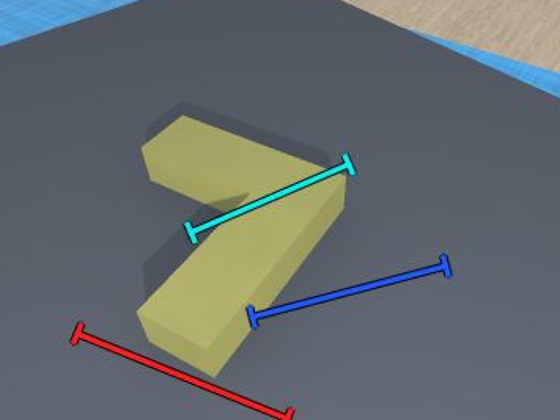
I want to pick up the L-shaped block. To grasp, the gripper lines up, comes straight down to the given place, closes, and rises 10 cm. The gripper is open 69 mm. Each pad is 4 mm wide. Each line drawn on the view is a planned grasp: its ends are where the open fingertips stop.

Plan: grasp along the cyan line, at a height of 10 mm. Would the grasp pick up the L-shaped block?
Yes.
